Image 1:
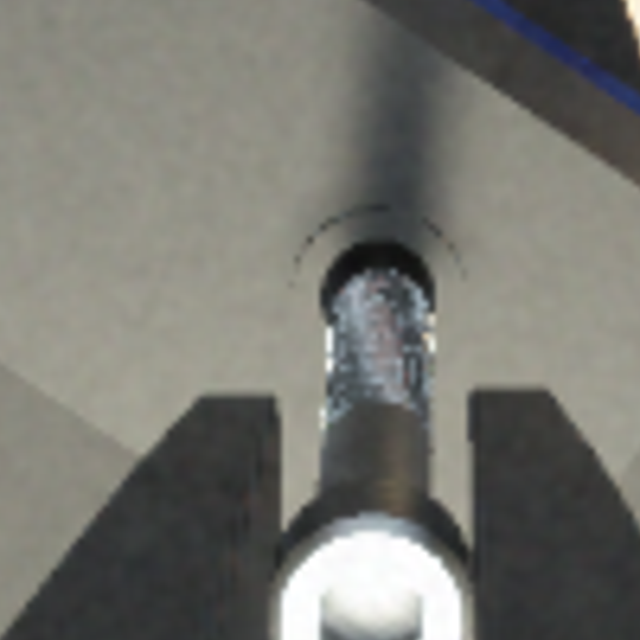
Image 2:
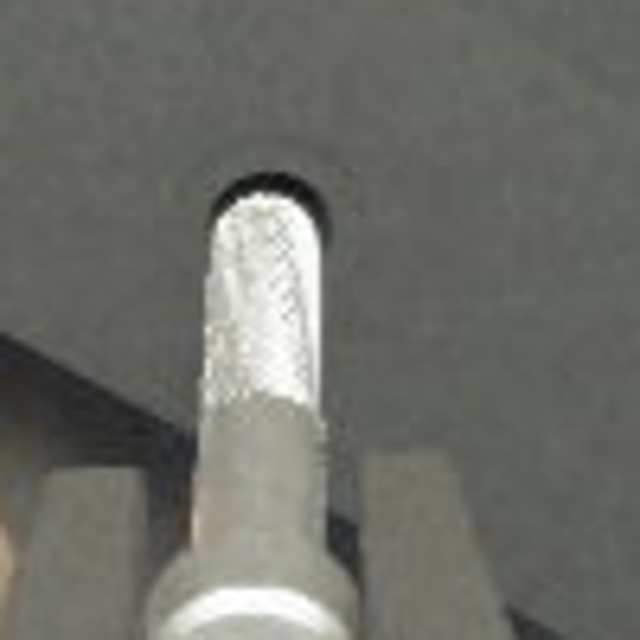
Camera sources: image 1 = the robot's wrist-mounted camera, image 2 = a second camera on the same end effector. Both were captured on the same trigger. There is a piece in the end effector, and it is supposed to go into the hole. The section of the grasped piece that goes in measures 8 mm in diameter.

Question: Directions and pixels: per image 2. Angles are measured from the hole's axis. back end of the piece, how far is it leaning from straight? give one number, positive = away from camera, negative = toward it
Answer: -4°
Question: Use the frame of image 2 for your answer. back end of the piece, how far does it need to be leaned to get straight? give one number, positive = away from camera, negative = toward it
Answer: +4°
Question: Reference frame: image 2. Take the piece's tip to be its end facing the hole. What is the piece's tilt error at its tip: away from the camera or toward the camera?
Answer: The tip is off by 4° away from the camera.
